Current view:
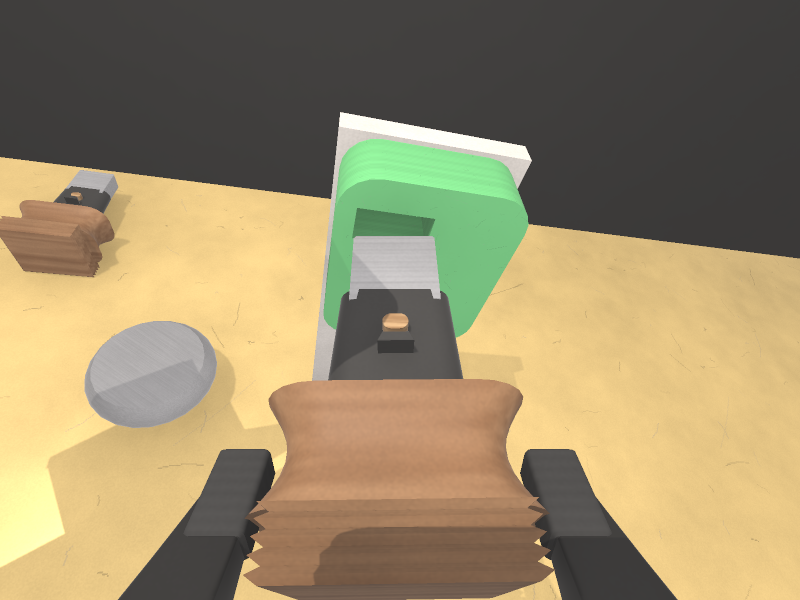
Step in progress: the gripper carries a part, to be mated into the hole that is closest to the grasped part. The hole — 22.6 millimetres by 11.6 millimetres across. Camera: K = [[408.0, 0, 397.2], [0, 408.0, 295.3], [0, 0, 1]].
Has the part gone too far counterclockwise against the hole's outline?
Yes

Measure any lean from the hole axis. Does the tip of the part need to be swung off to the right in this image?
No.

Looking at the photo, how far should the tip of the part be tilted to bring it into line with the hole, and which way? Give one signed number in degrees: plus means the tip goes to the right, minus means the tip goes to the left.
-2°
